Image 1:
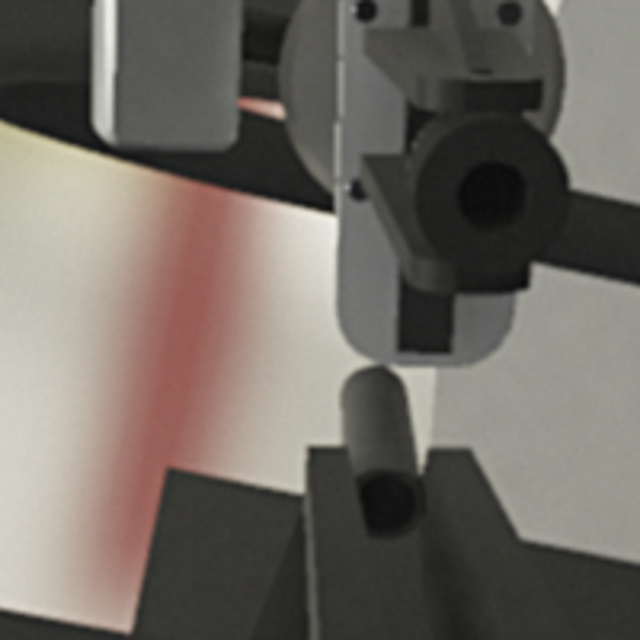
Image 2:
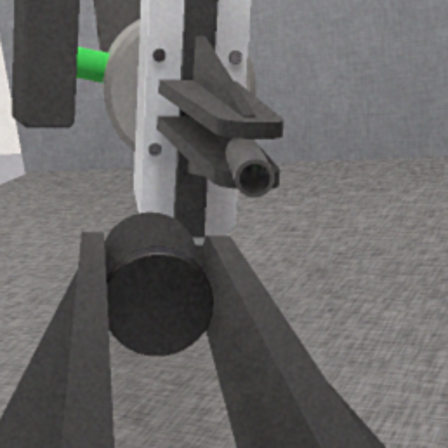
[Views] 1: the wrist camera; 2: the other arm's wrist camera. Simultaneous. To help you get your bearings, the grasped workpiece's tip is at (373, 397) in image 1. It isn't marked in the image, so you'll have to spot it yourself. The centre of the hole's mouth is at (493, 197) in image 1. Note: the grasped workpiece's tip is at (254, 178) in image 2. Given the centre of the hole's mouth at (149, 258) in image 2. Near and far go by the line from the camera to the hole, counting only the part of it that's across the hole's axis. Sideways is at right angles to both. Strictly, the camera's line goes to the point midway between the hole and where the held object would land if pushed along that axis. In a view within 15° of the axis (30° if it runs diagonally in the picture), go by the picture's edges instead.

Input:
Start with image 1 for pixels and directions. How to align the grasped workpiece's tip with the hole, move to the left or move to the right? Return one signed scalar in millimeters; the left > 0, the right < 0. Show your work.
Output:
Leading end at (373, 397), hole at (493, 197)
Gap along the axis ≈ 11.9 mm
Pushed straight in, it lands at (372, 370)
Its miss has a component of 115.7 px to the left
Scale that way ≈ 8.32 px/mm
Offset = 115.7 / 8.32 = 13.9 mm
Final answer: -13.9
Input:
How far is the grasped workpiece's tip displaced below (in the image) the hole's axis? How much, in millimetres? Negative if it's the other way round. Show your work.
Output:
Leading end at (373, 397), hole at (493, 197)
Gap along the axis ≈ 11.9 mm
Pushed straight in, it lands at (372, 370)
Its miss has a component of 174.0 px toward the bottom of the picture
Scale that way ≈ 8.16 px/mm
Offset = 174.0 / 8.16 = 21.3 mm
Final answer: 21.3
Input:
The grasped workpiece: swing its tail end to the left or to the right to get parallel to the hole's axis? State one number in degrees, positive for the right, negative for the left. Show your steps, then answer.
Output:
Leading end at (373, 397)
20 mm back along its center line: (381, 465)
If it were straight, that would be at (376, 449)
The difference has a component of 5.0 px to the right
At about 9.69 px/mm, that's 5.0 / 9.69 = 0.5 mm
Its tail end leans asin(0.5 / 20) = 1° that way, so its leading end points to the left
Final answer: -1
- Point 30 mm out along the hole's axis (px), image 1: (518, 242)
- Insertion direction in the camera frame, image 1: [0.04, -0.29, 0.96]
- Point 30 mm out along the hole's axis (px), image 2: (140, 214)
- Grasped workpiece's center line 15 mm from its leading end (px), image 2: (248, 164)
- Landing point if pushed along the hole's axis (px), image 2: (266, 193)
